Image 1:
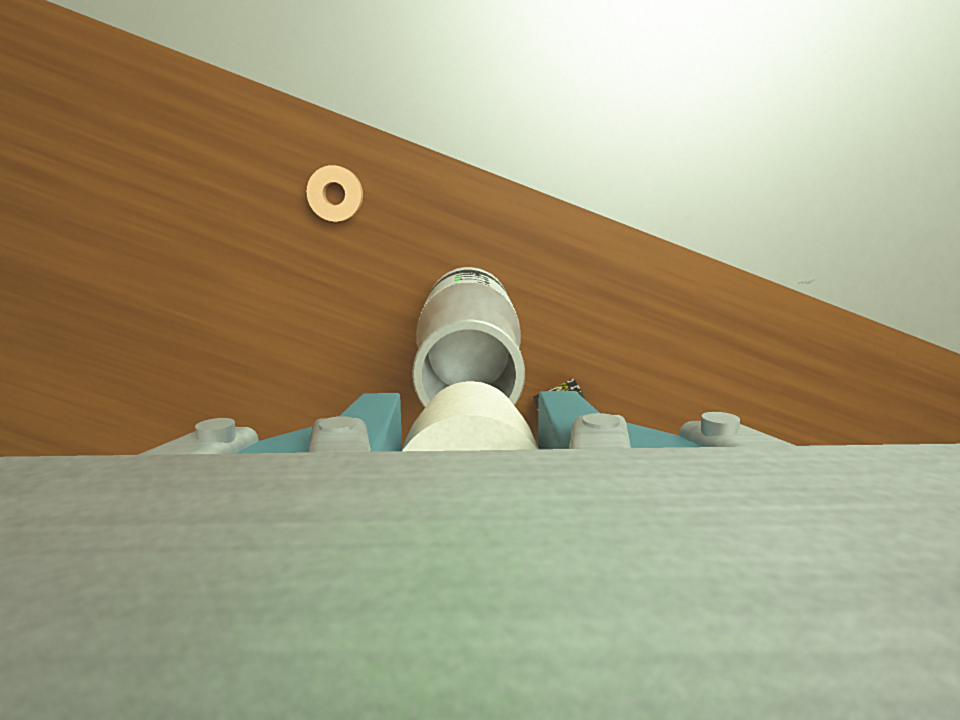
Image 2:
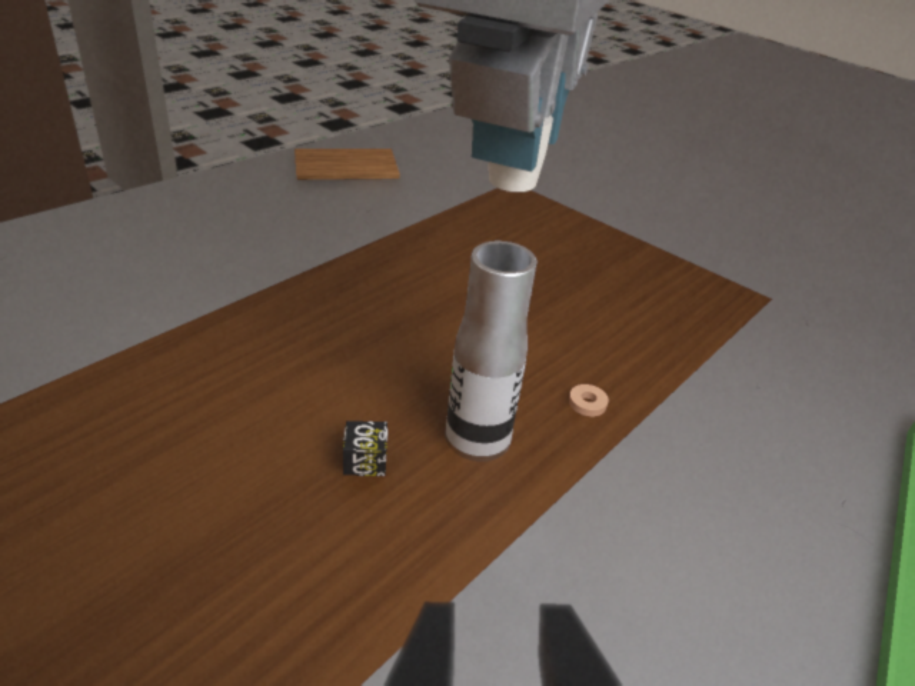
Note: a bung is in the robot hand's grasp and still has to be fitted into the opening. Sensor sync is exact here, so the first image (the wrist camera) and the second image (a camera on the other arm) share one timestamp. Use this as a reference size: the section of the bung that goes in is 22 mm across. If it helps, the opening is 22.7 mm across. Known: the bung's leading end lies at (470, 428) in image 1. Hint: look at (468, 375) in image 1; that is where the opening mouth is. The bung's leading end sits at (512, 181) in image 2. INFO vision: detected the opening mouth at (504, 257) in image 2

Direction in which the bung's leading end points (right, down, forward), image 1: [-0.02, -0.25, 0.97]
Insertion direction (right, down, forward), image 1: [-0.02, -0.24, 0.97]
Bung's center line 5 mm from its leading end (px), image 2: (514, 169)
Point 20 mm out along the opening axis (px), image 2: (510, 214)
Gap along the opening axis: 34 mm
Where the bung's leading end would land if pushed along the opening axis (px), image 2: (501, 256)
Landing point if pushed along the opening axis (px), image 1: (469, 379)
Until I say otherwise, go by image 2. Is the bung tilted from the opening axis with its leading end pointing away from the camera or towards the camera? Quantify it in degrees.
0 degrees
